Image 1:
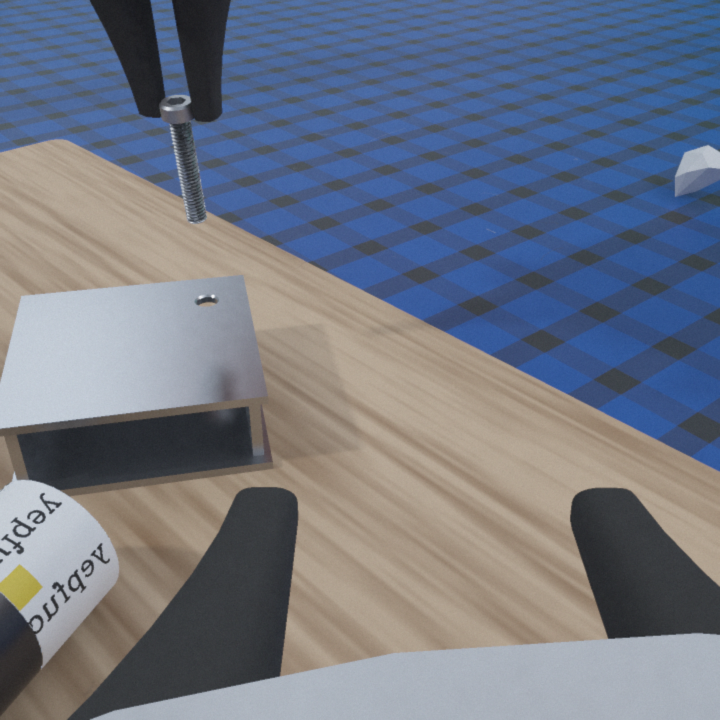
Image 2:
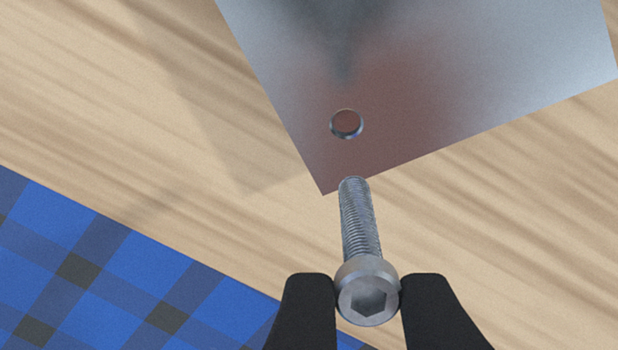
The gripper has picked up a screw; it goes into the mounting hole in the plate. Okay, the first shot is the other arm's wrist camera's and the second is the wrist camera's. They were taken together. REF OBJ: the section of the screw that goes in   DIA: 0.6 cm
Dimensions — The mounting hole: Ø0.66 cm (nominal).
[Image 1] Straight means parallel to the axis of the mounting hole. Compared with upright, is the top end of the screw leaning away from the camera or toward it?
toward

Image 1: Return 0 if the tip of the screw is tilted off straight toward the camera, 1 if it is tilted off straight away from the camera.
1

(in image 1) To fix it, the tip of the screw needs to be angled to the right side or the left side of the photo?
It needs to be angled to the left side.

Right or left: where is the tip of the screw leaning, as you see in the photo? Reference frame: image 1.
right
